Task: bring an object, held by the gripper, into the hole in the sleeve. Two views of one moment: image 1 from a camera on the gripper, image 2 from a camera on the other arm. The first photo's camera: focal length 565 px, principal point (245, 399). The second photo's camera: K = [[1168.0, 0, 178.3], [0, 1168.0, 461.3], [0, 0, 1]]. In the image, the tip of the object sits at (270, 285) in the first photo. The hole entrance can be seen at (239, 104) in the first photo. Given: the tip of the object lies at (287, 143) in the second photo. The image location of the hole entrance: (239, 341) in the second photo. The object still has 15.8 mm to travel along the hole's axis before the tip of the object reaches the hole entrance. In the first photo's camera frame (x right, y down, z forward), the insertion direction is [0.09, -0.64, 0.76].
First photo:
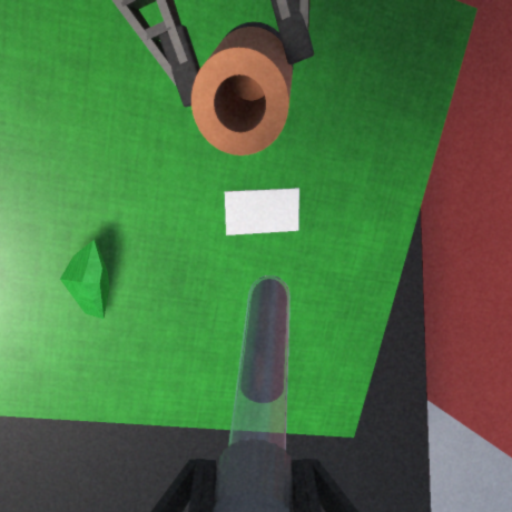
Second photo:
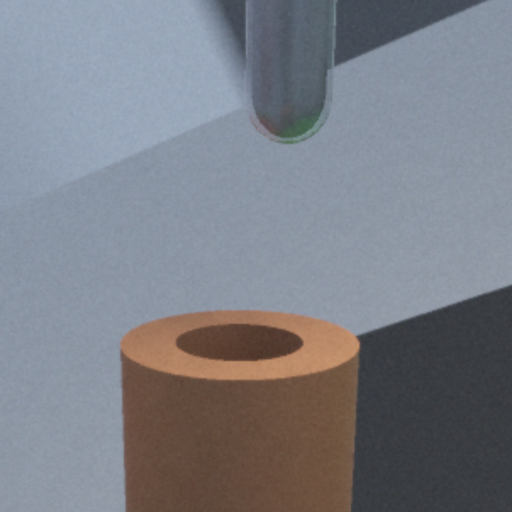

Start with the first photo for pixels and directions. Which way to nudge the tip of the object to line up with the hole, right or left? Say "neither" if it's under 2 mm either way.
Left

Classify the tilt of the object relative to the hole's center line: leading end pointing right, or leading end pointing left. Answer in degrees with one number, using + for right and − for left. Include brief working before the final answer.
Leading end at (270, 285)
50 mm back along its center line: (261, 392)
If it were straight, that would be at (259, 385)
The difference has a component of 4.0 px right
At about 4.08 px/mm, that's 4.0 / 4.08 = 1.0 mm
Its back end leans asin(1.0 / 50) = 1° that way, so its leading end points left
Answer: -1

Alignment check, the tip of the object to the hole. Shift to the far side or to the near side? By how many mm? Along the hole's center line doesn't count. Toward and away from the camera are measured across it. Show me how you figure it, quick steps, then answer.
The first photo: leading end at (270, 285), hole at (239, 104)
The second photo: leading end at (287, 143), hole at (239, 341)
Let g be the gap along the axis, d the offset away from the first photo's camera, and s the offset to the right in the first photo
s ≈ 19.0 mm
In the first photo it looks 42.0 mm out along the axis: 0.24 g + 0.95 d - 0.22 s = 42.0
In the second photo it looks 29.1 mm out along the axis: 0.96 g + 0.25 d + 0.15 s = 29.1
Solving: g = 15.7 mm, d = 44.6 mm
Answer: Near side, 44.6 mm

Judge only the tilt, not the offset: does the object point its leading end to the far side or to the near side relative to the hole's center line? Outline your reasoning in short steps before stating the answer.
If it were straight, the object would be seen about 29° from end-on
It's seen about 31° from end-on
Its back end leans 31 - 29 = 2° to the far side, so its leading end points to the near side
Answer: Near side
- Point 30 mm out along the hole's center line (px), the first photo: (227, 135)
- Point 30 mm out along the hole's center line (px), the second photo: (241, 66)
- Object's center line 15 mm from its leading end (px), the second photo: (290, 34)
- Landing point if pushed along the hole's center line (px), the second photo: (285, 249)
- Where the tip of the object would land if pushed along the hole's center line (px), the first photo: (272, 262)

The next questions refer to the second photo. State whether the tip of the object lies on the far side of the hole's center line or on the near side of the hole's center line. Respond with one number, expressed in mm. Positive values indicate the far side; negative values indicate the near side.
48.4

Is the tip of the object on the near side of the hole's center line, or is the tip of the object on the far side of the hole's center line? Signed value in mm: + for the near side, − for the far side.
-48.4
